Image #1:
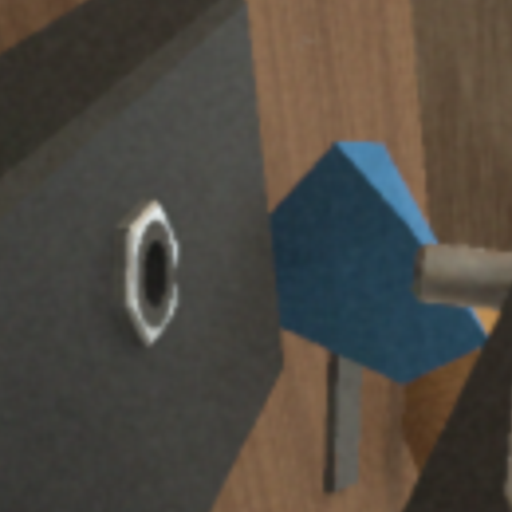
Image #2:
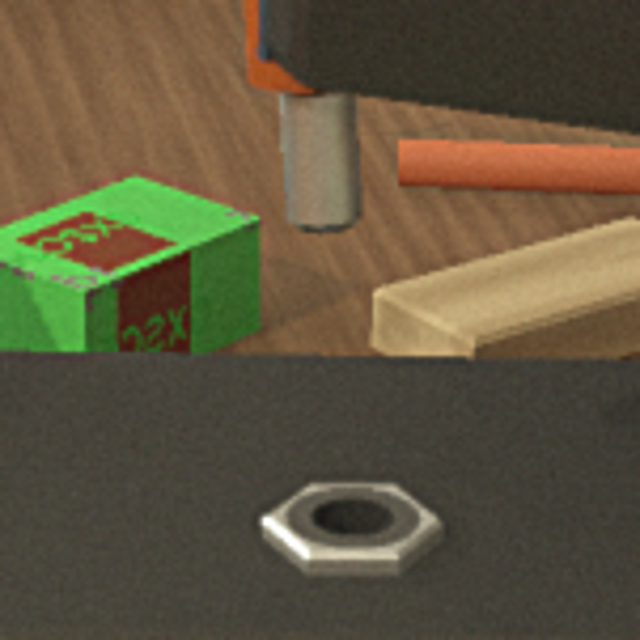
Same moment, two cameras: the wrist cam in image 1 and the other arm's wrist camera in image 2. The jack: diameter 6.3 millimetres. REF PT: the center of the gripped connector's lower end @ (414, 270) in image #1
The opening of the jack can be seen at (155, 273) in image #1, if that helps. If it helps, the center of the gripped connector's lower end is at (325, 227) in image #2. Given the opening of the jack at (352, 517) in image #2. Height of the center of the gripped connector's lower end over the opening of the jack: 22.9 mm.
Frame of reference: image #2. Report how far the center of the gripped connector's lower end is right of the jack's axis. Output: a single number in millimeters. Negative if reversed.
-2.2
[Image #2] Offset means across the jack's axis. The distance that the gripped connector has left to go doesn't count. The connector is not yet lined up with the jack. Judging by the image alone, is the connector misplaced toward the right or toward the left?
Toward the left
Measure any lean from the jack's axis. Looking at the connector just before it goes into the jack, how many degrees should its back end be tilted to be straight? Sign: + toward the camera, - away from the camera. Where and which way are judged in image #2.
+8°
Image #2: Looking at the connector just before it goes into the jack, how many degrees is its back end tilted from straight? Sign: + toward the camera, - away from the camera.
-8°
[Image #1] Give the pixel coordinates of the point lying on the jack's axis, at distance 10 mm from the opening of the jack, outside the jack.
(267, 277)
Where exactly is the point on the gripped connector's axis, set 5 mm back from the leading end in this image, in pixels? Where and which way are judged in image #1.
(469, 277)
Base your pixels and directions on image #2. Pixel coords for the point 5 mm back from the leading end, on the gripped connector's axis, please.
(321, 159)
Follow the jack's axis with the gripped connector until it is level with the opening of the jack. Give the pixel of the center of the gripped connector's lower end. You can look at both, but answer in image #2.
(323, 517)
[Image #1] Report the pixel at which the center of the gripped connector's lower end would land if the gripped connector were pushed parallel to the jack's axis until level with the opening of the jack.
(163, 263)
